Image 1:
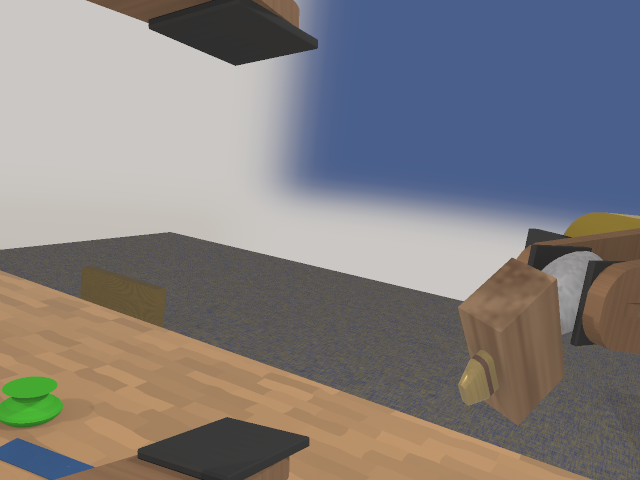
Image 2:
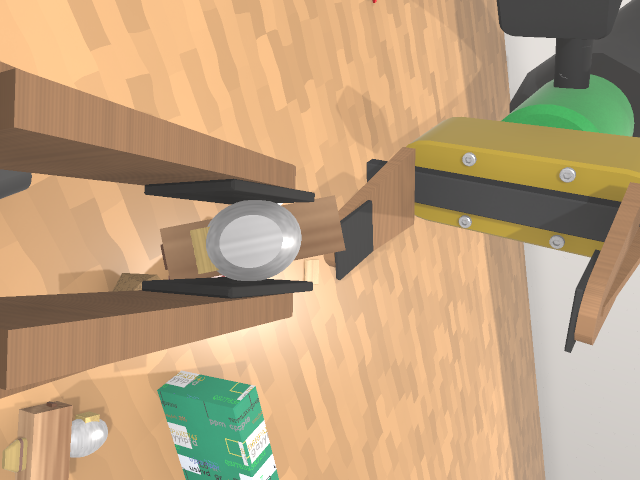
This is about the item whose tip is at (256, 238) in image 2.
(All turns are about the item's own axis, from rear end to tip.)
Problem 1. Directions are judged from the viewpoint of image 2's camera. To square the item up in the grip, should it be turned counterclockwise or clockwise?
clockwise
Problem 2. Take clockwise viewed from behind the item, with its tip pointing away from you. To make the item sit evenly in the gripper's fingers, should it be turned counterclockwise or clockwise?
clockwise
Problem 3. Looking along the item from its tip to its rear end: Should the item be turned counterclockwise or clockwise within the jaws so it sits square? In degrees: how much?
counterclockwise, 13°
